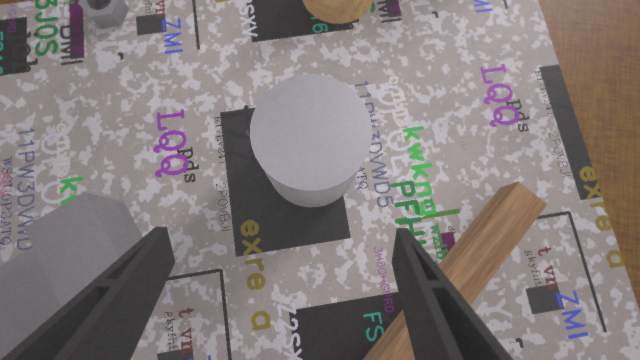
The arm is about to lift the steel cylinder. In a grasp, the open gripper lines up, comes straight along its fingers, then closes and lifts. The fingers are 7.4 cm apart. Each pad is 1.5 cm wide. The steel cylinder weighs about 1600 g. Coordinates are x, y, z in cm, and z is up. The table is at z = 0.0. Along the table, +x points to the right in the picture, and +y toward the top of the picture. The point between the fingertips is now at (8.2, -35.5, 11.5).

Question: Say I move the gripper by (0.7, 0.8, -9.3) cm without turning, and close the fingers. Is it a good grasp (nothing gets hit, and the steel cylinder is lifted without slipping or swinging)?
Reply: No
